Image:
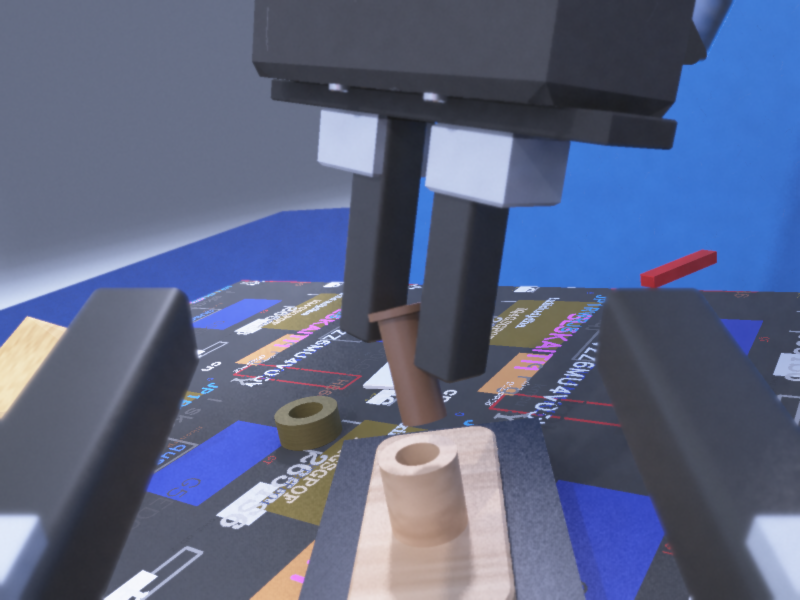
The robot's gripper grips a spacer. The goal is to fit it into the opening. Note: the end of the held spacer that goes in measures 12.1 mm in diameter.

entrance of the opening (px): (417, 453)
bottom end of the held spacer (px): (425, 419)
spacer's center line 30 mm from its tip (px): (398, 309)
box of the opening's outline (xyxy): [395, 442, 439, 466]
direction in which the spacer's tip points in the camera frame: [0.24, 0.97, 0.00]
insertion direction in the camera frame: [0.17, 0.94, 0.29]
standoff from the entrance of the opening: 0.0111 m
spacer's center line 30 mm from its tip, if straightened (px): (406, 313)
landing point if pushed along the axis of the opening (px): (431, 456)
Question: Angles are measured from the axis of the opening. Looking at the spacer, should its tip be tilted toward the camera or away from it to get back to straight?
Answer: away
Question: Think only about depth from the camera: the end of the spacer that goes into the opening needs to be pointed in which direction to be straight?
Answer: Away from the camera
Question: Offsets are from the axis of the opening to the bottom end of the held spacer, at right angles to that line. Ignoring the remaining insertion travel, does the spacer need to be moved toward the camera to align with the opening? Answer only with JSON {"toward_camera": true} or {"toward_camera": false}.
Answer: {"toward_camera": false}
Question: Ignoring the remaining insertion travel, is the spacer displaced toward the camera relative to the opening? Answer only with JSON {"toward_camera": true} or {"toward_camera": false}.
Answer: {"toward_camera": true}
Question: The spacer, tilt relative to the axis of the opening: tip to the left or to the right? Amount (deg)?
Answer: right, 3.5°
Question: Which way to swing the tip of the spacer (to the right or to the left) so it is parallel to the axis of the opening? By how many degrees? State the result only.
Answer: left, 3.5°
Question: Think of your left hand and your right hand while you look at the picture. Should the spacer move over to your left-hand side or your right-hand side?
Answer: It should move over to the left-hand side.
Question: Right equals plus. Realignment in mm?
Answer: -3.6 mm
